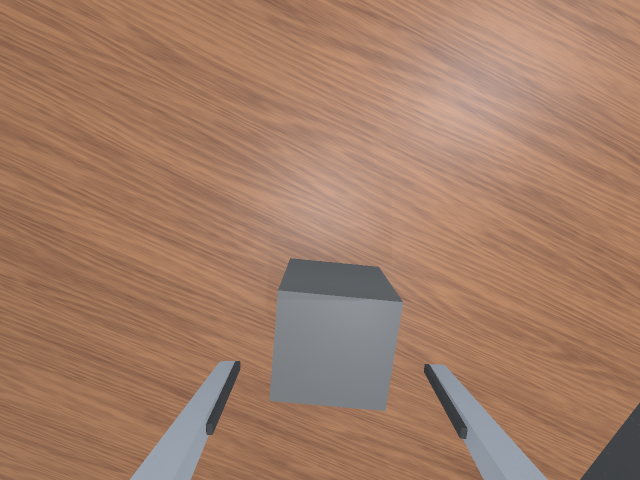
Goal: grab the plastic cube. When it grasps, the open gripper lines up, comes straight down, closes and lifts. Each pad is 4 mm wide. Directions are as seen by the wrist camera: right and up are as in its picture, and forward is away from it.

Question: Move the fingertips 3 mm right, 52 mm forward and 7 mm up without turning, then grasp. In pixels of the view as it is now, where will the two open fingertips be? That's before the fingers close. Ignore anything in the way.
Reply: (267, 320) and (401, 322)

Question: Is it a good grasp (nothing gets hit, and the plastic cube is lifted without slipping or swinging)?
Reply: Yes.

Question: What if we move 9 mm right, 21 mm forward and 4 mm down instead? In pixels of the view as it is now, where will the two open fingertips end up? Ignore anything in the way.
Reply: (269, 355) and (427, 357)

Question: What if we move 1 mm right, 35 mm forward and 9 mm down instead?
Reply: (258, 355) and (405, 358)

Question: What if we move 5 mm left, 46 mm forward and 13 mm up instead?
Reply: (251, 311) and (389, 314)

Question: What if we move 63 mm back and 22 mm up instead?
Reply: (174, 381) and (509, 387)

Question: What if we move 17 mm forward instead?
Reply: (249, 350) and (412, 353)

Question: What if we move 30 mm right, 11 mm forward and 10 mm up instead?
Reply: (306, 334) and (475, 337)

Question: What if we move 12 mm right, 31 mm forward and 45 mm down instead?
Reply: (277, 421) and (426, 423)
